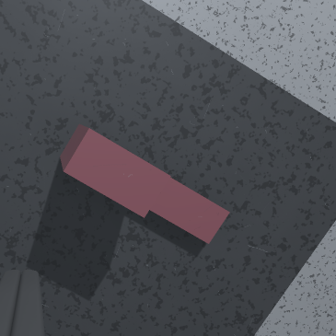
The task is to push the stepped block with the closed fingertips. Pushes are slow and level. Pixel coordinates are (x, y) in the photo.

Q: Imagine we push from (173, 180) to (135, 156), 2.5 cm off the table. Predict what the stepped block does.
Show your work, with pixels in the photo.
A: In the photo, it goes mostly left.
The center of mass is at (122, 172).
The push's line passes above the center of mass.
Pushing left, above the center of mass, turns it counterclockwise.
Answer: It slides, and turns counterclockwise by about 10° (seen from above).
